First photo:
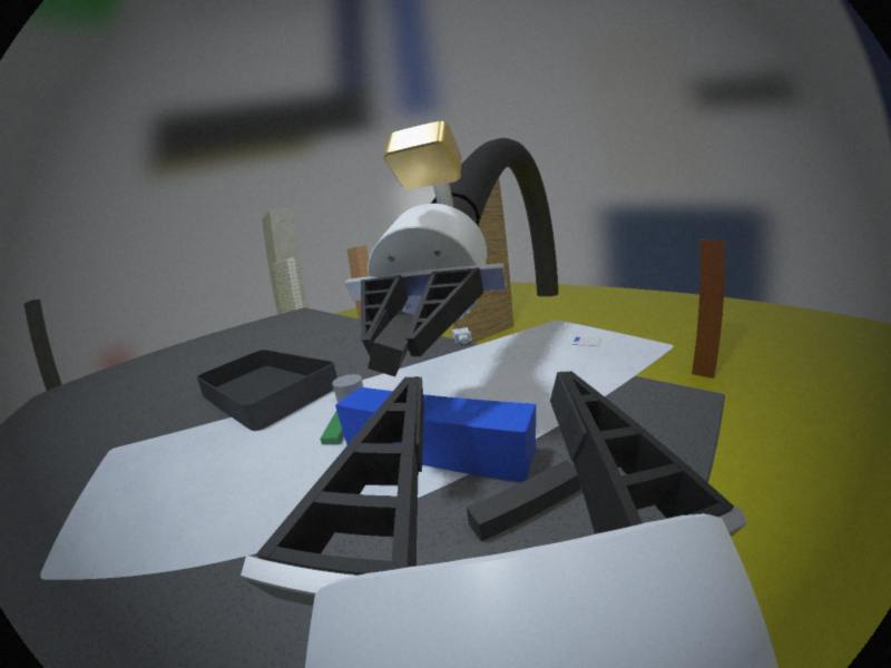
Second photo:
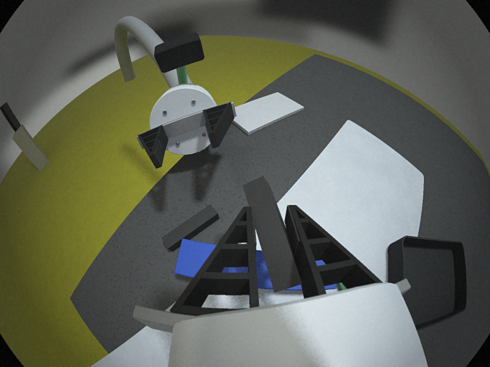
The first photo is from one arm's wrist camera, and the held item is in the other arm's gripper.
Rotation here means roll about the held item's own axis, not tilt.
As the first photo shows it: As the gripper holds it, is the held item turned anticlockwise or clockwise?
Clockwise

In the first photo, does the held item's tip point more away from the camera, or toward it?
Toward
